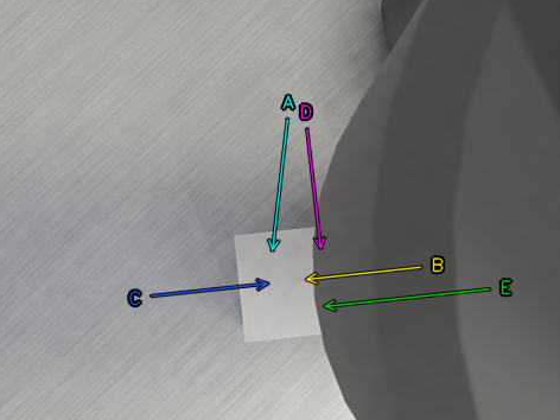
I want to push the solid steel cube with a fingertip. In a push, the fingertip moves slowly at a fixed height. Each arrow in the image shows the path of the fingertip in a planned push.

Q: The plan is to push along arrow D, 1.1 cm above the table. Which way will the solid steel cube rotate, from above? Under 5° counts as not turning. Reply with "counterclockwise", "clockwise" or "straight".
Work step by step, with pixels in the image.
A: The push goes from [306, 128] to [320, 247].
In the image, it goes mostly down.
The center of mass is at [289, 281].
The push's line passes right of the center of mass.
Pushing down, right of the center of mass, turns it clockwise.
Answer: clockwise
